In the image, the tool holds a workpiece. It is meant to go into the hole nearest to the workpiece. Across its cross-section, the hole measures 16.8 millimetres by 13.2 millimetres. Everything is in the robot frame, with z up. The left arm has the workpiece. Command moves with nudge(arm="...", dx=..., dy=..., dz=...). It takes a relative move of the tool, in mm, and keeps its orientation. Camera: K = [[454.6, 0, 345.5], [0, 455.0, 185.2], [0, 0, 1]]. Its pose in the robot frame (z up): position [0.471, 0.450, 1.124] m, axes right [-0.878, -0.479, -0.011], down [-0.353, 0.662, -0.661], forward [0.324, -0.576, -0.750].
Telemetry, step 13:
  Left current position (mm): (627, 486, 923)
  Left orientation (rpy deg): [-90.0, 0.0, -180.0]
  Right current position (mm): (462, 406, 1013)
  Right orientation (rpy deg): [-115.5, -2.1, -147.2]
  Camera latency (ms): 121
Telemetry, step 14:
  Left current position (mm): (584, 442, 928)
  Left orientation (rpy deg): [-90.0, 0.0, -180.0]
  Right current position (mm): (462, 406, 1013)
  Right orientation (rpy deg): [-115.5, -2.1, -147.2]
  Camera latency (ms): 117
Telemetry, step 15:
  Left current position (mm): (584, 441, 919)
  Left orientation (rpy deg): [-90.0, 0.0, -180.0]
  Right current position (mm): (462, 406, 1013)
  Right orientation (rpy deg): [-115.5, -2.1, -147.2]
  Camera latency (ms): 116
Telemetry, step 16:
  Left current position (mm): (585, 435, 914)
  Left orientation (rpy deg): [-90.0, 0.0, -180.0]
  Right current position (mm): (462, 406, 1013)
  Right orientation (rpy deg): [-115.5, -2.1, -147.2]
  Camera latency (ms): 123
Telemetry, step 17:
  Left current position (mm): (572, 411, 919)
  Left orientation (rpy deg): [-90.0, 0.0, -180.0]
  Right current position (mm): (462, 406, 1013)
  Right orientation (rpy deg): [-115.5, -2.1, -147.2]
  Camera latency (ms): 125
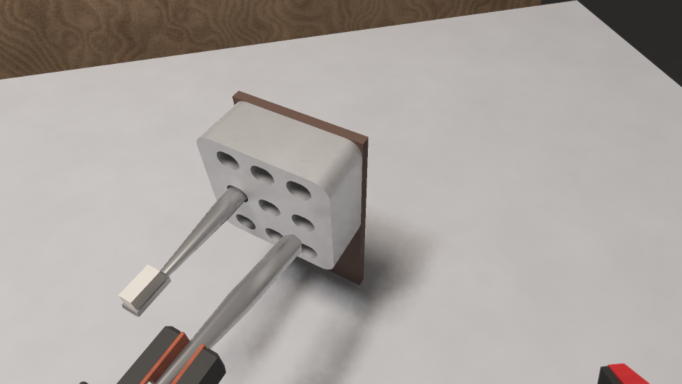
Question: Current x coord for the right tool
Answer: 462
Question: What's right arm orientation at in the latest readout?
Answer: [-115.5, -2.1, -147.2]
